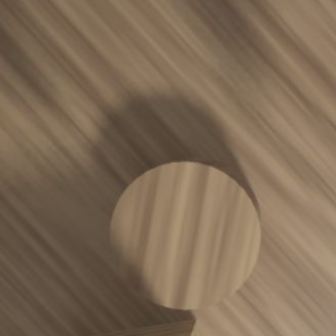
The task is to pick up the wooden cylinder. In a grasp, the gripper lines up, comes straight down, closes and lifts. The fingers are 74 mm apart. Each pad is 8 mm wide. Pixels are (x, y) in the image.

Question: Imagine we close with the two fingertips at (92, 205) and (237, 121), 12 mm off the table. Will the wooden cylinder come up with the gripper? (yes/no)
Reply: no
